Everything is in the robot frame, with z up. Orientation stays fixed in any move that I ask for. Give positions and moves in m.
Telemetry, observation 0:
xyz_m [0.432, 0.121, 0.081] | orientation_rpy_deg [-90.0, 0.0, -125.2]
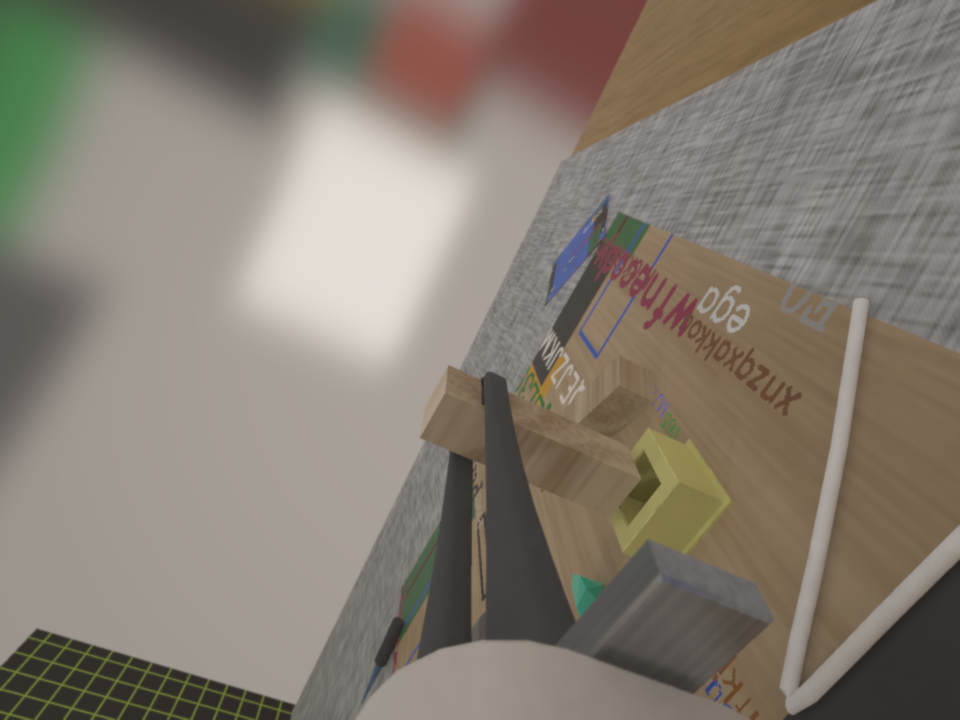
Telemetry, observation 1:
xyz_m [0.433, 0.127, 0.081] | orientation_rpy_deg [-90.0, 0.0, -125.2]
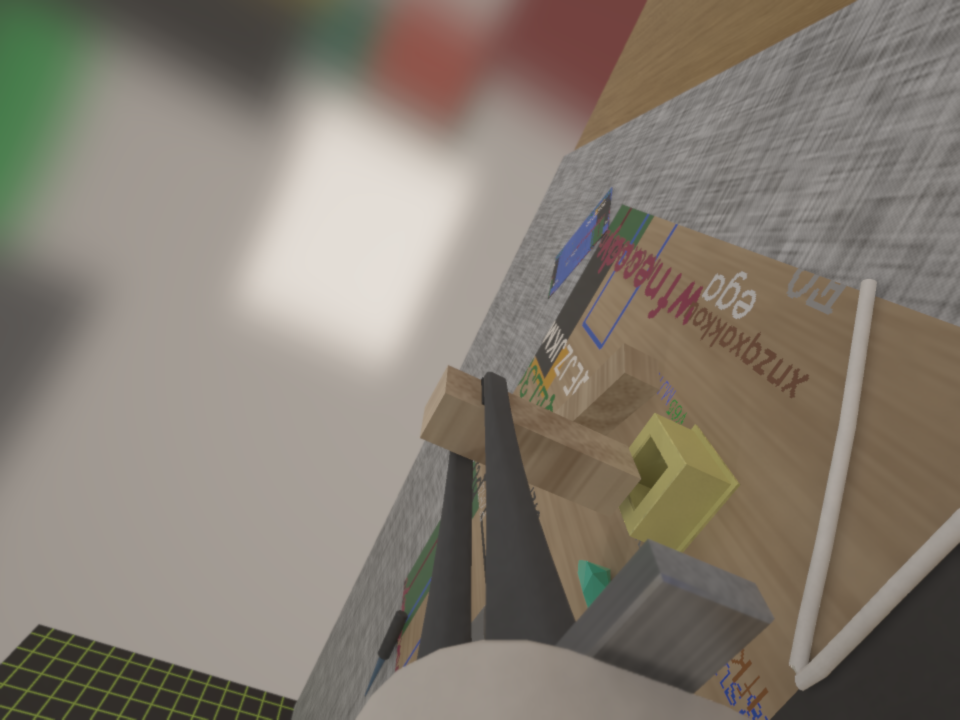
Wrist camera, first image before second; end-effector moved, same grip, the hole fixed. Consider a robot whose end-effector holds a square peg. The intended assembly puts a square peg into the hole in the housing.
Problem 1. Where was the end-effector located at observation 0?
[0.432, 0.121, 0.081]
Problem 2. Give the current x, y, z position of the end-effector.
[0.433, 0.127, 0.081]
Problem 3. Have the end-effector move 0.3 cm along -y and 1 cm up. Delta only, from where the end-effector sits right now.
[0.000, -0.003, 0.010]
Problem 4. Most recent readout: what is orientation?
[-90.0, 0.0, -125.2]
